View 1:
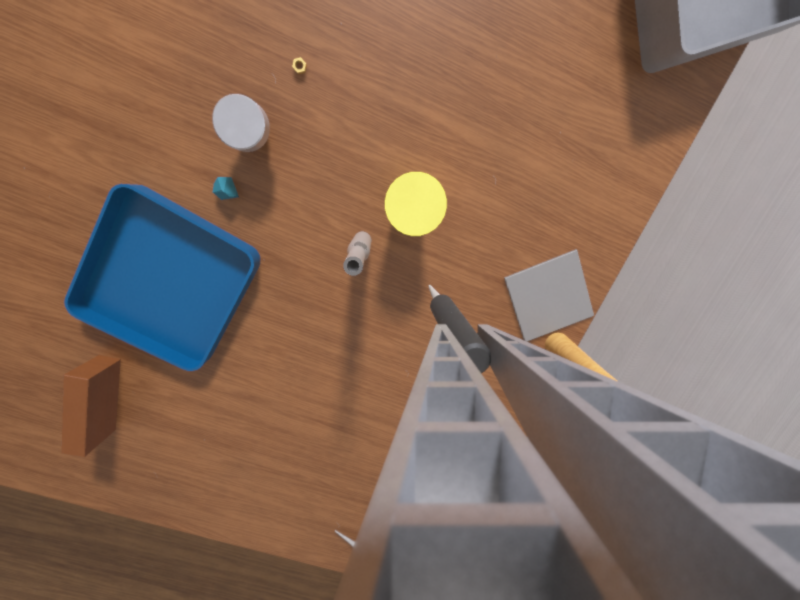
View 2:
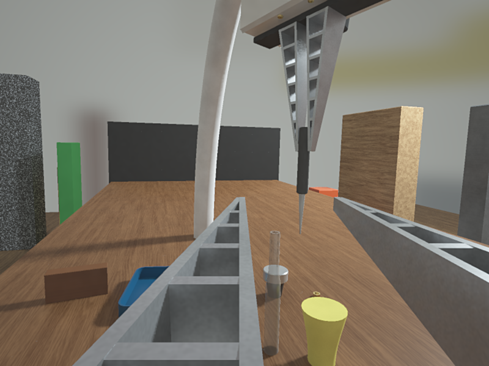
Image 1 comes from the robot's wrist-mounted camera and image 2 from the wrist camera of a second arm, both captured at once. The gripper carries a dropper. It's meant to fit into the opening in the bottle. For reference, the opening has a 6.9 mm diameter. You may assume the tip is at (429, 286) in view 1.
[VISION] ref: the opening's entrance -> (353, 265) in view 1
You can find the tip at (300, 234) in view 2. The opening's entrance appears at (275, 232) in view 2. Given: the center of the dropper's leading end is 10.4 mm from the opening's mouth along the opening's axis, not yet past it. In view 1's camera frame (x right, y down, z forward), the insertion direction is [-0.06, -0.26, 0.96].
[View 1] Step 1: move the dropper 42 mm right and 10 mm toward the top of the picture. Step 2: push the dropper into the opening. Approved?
No. That move goes the wrong way. Move the dropper 42 mm left and 10 mm toward the top of the picture. Then push it straight in.
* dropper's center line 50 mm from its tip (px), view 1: (445, 312)
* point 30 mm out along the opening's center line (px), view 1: (349, 276)
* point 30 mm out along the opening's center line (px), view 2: (276, 204)
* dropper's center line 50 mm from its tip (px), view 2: (302, 180)
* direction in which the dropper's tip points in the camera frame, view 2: [-0.02, 0.99, 0.11]
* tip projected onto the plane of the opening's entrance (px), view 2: (299, 244)
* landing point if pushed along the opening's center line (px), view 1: (427, 281)

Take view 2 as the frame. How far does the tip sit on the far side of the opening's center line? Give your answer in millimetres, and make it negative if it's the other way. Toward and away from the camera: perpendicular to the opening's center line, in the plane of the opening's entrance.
-36

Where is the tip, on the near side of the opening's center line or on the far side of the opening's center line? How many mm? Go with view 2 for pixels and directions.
near side, 36 mm
